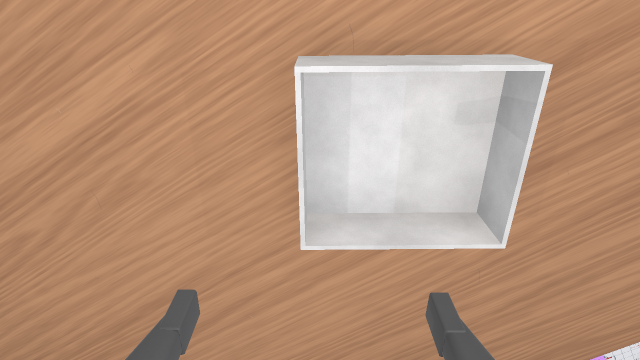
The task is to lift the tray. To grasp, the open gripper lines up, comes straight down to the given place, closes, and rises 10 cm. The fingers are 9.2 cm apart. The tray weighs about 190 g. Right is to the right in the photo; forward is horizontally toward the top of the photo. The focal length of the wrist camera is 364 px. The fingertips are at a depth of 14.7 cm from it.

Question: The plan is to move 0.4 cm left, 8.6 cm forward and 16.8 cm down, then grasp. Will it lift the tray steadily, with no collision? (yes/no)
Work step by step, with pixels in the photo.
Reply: Open fingertips: (244, 38) and (373, 41)
Their height above the table: 3.2 cm
Way in: clear.
Between the pads: nothing. They close 0.8 cm to the side of it.
Answer: no

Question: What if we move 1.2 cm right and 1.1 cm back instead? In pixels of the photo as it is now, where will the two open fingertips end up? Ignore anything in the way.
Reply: (231, 322) and (452, 324)

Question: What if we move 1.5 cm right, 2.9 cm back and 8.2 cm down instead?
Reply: (266, 242) and (409, 244)
